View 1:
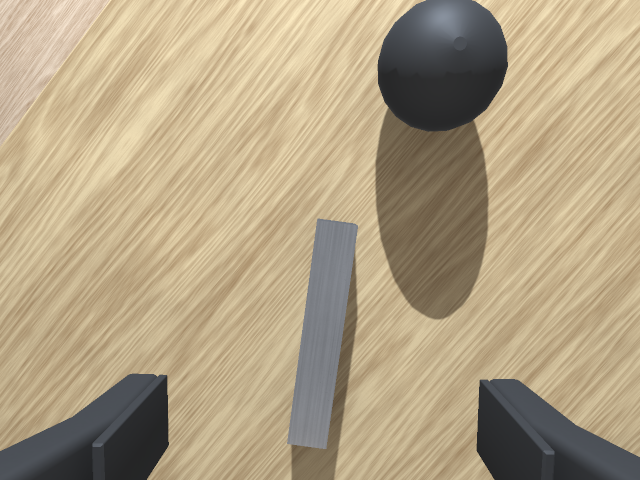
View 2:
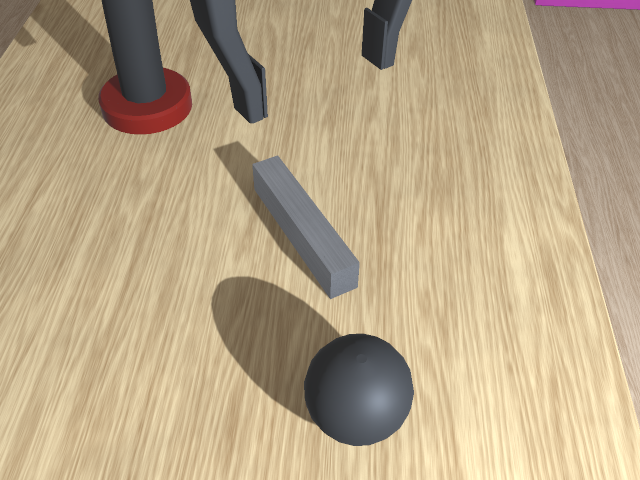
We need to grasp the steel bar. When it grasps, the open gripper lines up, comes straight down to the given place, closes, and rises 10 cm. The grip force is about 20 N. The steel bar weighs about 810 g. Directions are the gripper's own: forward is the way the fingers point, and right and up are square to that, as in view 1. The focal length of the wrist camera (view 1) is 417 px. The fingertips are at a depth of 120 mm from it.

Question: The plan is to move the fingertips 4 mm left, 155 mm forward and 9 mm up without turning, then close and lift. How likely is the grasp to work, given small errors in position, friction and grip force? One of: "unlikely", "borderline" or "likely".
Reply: likely

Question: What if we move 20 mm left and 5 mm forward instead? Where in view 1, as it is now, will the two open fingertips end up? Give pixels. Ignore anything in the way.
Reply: [107, 401] and [403, 405]

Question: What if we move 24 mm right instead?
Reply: [251, 411] and [561, 416]

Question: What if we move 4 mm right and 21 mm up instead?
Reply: [179, 339] and [493, 343]

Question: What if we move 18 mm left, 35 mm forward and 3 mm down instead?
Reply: [155, 370] and [394, 374]

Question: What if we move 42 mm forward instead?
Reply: [208, 357] and [438, 360]

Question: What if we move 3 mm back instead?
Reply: [164, 415] and [481, 420]

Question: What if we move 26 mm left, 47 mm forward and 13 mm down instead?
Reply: [148, 384] and [368, 387]
